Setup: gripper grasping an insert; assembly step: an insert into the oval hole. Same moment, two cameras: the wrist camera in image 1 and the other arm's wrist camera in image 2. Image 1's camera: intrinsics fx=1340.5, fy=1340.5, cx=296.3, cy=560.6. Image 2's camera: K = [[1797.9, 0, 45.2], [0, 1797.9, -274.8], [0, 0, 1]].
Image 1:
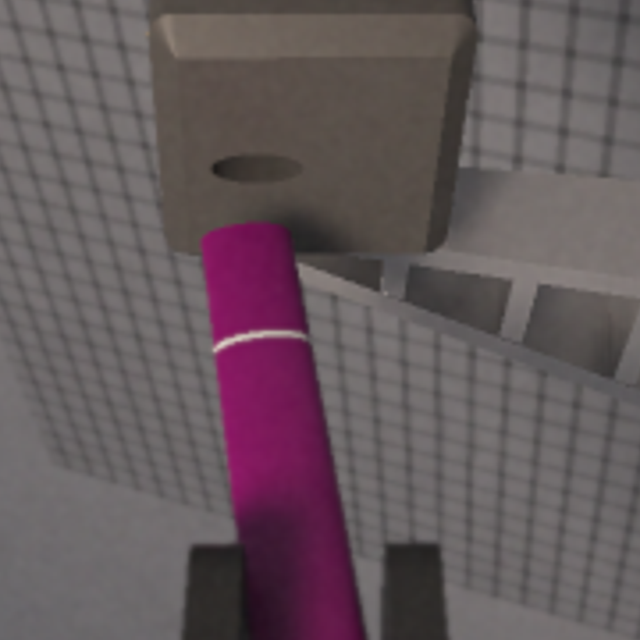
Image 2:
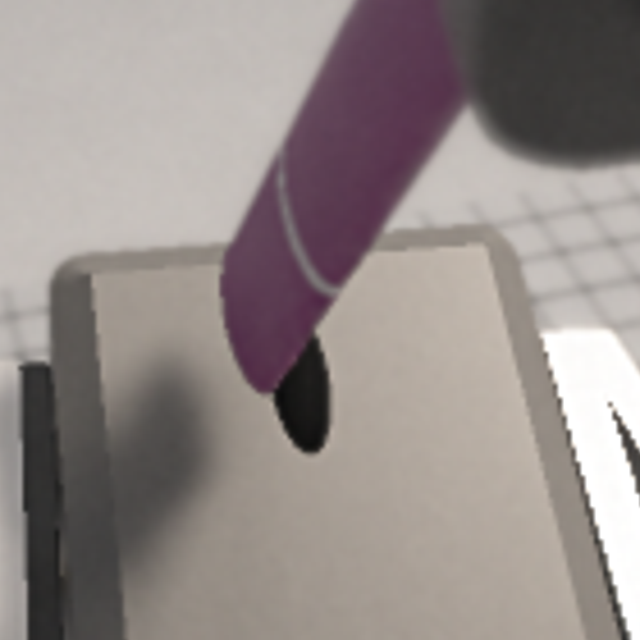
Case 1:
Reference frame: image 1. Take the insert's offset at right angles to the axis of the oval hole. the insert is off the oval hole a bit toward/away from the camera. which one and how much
away, 2.7 mm
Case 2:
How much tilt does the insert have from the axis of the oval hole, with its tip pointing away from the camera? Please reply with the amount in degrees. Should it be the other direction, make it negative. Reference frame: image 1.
6.4
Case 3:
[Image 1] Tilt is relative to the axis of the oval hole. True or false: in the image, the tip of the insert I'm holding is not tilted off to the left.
False
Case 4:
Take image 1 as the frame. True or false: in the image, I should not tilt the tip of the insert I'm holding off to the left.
True
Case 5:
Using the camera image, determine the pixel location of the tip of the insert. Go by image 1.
(245, 236)
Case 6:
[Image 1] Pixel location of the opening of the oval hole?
(257, 169)
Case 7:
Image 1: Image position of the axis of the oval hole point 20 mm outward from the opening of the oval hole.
(260, 343)
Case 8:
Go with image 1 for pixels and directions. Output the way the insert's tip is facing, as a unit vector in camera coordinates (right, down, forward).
[-0.12, -0.77, 0.62]
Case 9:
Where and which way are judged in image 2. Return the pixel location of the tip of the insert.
(251, 315)
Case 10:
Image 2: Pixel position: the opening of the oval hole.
(298, 375)
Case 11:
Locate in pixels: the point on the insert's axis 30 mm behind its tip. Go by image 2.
(416, 33)
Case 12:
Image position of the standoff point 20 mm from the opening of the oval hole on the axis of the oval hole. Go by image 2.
(342, 191)
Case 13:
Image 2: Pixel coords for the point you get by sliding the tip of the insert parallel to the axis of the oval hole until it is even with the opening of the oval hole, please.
(243, 359)
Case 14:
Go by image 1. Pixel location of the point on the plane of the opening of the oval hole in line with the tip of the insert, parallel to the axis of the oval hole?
(245, 193)
